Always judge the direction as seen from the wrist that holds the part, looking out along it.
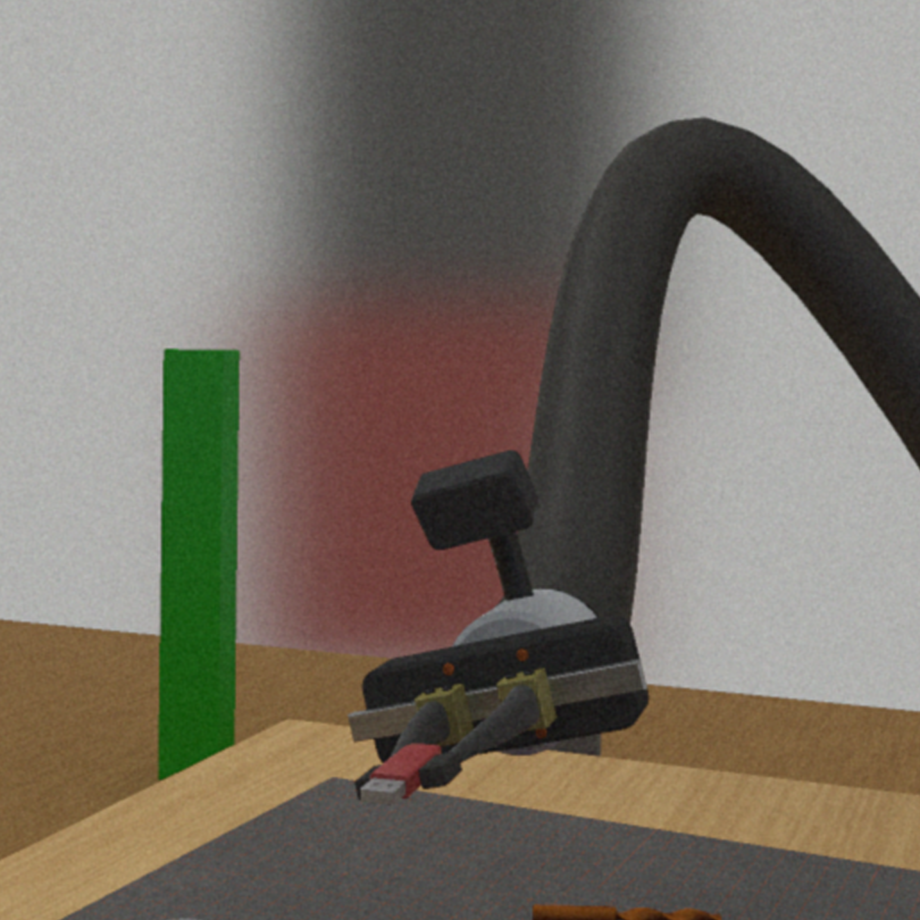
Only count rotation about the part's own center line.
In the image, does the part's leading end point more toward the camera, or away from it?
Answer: toward

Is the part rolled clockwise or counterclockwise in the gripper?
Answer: counterclockwise

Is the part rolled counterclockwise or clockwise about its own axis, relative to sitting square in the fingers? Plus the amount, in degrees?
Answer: counterclockwise, 14°
